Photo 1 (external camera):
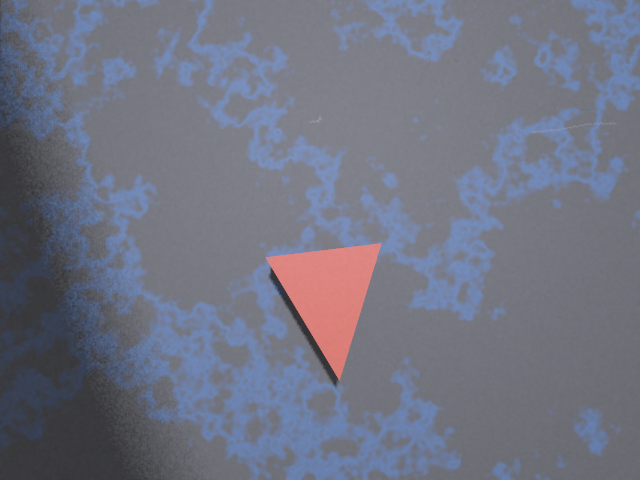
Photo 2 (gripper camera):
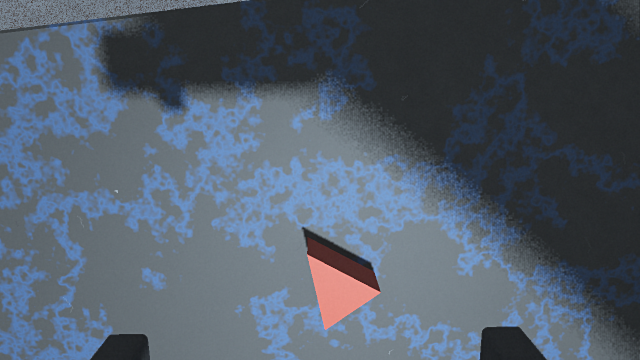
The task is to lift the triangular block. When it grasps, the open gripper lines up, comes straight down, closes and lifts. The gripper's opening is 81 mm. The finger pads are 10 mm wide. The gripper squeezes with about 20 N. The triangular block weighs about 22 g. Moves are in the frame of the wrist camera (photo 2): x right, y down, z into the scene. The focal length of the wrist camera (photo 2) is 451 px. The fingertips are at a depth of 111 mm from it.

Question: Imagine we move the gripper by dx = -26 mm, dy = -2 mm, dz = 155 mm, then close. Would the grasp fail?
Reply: Yes.

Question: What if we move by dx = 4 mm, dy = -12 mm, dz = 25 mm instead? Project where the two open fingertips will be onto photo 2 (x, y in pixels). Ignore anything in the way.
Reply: (196, 286) and (465, 281)

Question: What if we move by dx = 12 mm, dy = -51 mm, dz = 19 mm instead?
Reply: (216, 153) and (496, 149)

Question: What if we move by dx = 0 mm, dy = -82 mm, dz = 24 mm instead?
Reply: (181, 51) and (451, 48)
